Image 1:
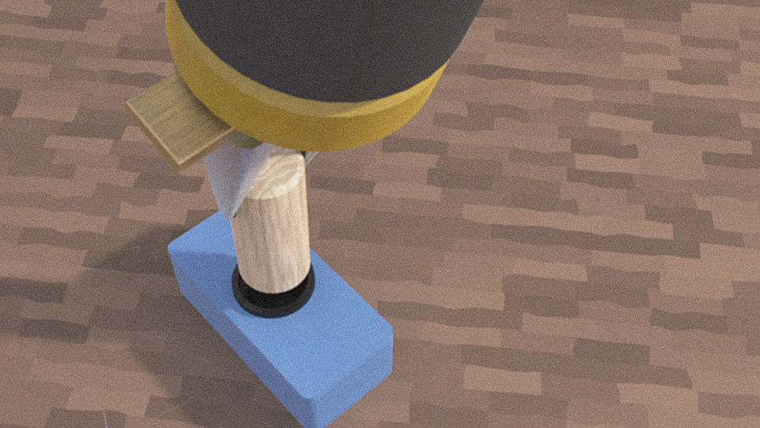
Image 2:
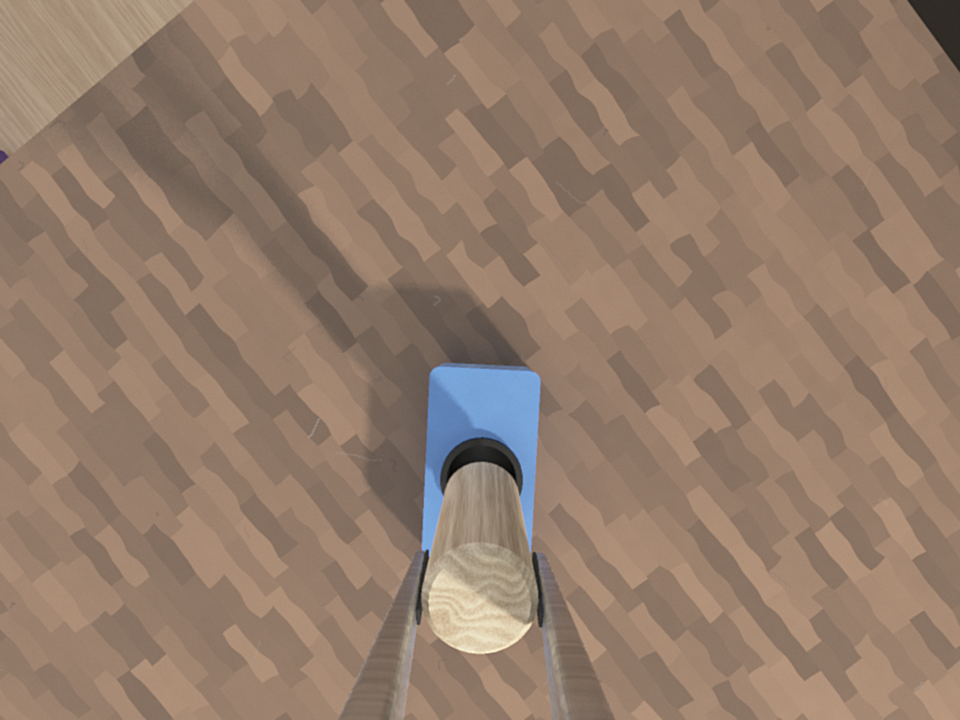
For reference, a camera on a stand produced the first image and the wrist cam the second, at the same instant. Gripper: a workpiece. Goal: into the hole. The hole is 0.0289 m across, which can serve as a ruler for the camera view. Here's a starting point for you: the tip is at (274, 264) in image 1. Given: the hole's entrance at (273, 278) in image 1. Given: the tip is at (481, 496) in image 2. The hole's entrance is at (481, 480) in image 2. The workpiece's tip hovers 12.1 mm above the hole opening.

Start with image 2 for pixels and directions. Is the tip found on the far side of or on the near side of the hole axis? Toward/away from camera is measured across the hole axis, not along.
far side

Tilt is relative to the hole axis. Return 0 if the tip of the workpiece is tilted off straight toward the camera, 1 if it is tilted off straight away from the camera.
0

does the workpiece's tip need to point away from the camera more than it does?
yes
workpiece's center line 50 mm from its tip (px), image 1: (265, 189)
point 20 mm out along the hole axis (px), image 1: (268, 250)
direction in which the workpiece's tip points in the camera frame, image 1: [-0.03, 0.58, 0.81]
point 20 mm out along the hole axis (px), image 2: (481, 497)
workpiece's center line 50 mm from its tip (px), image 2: (480, 568)
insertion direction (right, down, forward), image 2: [0.01, -0.05, 1.00]
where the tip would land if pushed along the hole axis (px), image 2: (481, 486)
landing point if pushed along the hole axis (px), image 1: (277, 281)
